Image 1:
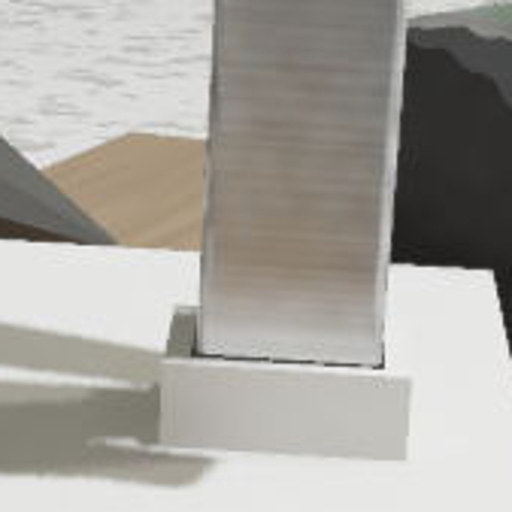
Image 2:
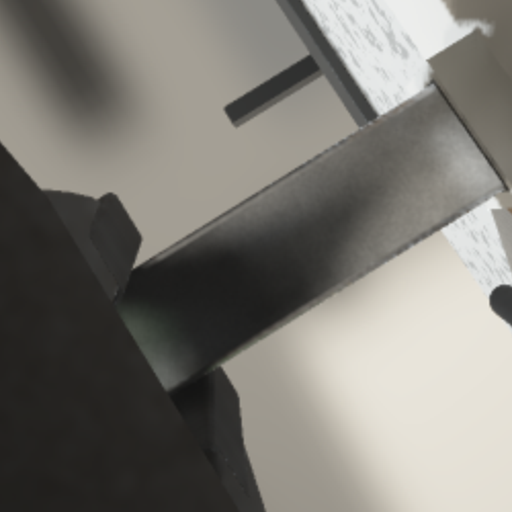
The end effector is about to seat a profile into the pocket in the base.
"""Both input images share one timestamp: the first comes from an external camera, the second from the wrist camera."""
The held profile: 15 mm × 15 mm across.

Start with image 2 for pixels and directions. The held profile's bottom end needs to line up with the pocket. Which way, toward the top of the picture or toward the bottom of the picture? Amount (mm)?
0.1 mm up

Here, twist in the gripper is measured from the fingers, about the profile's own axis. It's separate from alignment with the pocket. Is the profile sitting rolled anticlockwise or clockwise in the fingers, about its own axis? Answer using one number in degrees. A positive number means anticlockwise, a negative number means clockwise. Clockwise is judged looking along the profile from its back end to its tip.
13

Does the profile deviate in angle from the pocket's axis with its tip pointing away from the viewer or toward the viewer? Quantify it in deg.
0°
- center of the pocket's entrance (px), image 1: x=289, y=339
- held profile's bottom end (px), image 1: x=289, y=337
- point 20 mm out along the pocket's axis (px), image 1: x=303, y=96
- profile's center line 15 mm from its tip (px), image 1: x=301, y=155
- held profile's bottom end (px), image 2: x=457, y=141
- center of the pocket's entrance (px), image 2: x=459, y=140
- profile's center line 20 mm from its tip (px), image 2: x=324, y=223
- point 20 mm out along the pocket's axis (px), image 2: x=325, y=222
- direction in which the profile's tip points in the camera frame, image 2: [0.85, -0.53, -0.01]
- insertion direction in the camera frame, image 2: [0.85, -0.52, 0.00]
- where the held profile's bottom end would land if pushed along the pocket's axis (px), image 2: x=459, y=140
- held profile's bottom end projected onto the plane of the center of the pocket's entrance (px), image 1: x=289, y=339
